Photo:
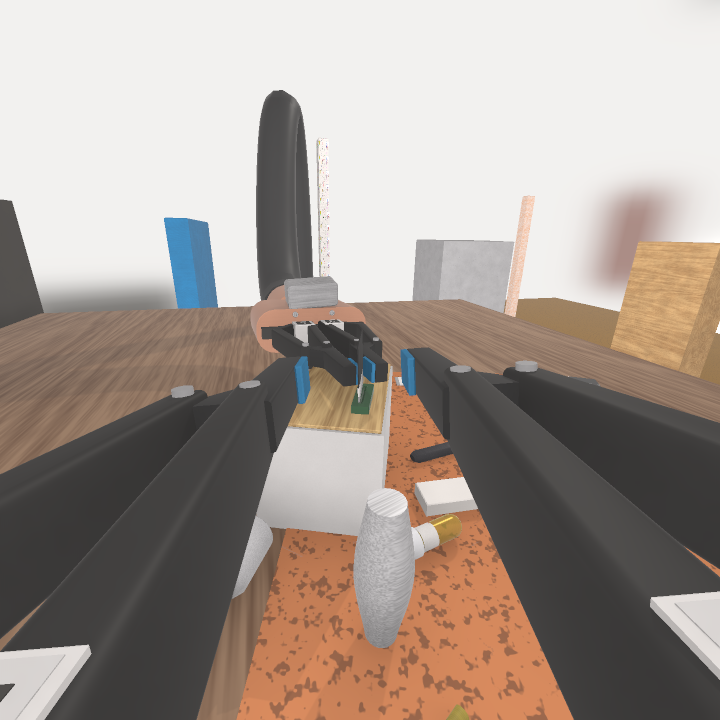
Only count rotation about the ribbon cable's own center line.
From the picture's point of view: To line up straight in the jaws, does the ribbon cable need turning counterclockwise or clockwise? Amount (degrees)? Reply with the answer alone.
26 degrees counterclockwise
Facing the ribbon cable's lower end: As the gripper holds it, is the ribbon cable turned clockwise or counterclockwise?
counterclockwise
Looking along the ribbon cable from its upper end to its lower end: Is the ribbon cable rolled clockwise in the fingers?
yes
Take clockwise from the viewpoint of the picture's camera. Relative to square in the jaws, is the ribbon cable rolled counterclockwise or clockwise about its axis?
clockwise
